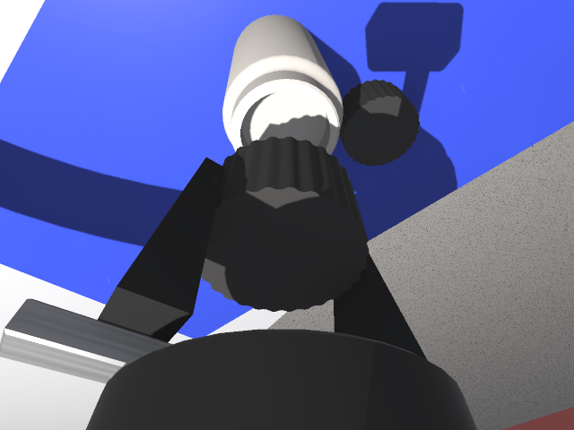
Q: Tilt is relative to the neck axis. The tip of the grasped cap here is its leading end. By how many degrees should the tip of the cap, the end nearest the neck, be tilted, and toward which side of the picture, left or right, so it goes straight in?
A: 4° to the left

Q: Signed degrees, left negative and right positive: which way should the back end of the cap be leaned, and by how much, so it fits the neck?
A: +4°

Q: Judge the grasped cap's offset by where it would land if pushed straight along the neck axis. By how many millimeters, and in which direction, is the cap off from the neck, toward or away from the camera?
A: 9.9 mm away from the camera

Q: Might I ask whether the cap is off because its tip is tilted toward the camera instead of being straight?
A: No

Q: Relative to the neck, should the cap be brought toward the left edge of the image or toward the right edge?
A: It should be brought toward the right edge.

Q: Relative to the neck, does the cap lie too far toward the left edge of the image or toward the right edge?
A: It lies too far toward the left edge.
